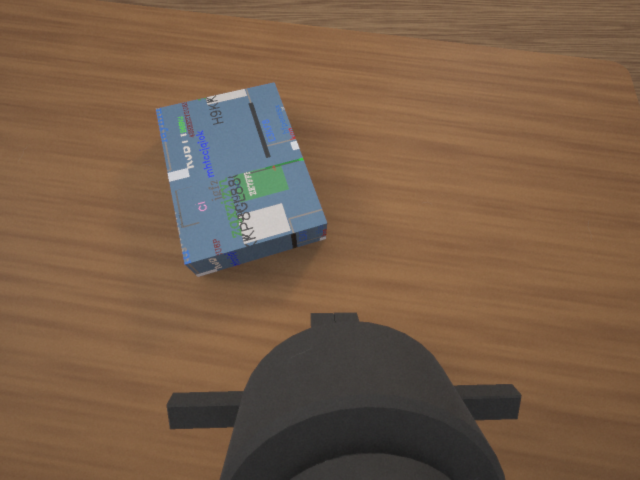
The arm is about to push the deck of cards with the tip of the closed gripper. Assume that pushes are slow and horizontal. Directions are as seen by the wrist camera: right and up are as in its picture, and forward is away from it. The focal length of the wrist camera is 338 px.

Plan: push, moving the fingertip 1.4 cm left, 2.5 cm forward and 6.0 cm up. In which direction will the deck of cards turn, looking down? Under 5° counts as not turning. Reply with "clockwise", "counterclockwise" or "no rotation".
counterclockwise
